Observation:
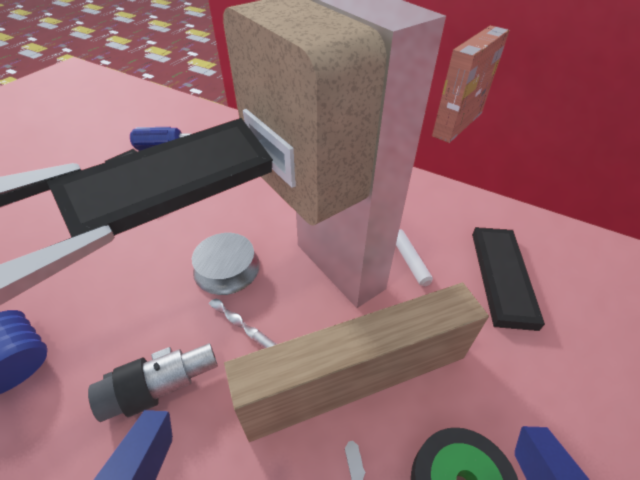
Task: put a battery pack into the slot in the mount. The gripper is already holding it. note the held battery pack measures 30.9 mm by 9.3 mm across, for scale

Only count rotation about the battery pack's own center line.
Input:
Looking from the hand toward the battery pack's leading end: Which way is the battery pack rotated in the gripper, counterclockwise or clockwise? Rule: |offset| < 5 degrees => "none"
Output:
none
